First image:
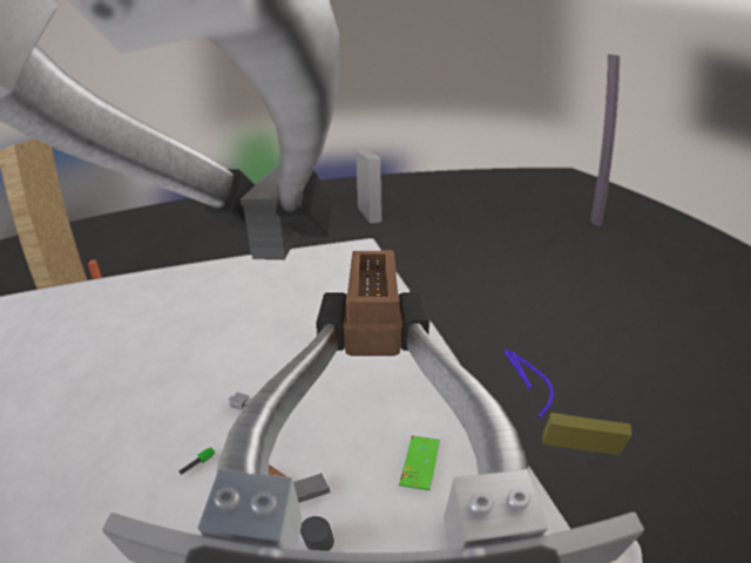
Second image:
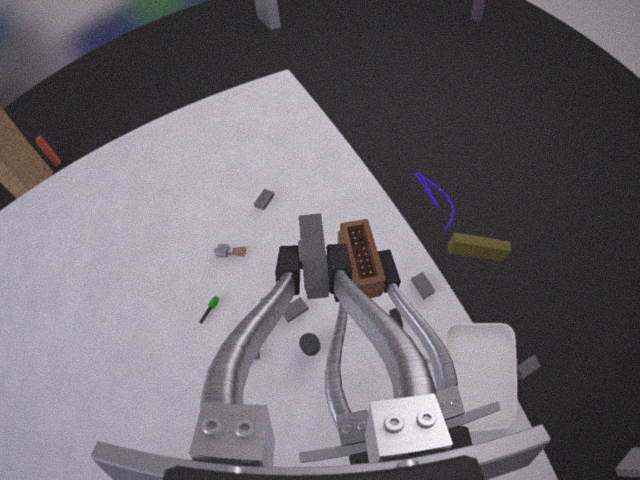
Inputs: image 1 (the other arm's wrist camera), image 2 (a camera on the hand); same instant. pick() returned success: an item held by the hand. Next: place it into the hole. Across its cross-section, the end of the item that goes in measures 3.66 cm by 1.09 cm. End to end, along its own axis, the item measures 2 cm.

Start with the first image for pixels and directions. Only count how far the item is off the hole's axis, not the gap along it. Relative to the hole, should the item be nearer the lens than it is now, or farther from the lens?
Farther
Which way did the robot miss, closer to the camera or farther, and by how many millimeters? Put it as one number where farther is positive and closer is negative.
-11.6 mm
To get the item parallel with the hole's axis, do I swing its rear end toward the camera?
no
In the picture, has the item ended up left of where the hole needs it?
Yes
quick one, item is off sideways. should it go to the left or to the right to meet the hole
to the right
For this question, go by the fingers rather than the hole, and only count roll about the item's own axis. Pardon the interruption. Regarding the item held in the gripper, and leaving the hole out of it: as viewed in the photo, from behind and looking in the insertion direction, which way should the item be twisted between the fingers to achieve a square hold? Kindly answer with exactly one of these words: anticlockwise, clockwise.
clockwise
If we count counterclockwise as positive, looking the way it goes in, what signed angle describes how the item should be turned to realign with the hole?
4.3°
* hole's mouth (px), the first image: (372, 273)
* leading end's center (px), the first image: (284, 235)
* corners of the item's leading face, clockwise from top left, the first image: (284, 215), (310, 215), (285, 261), (252, 260)
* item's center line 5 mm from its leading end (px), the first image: (283, 222)
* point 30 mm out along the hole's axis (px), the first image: (372, 201)
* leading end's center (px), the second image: (315, 265)
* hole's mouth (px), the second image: (361, 250)
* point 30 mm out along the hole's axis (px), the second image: (366, 224)
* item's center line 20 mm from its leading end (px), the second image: (313, 249)
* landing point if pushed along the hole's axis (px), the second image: (316, 282)
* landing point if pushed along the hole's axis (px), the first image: (290, 291)
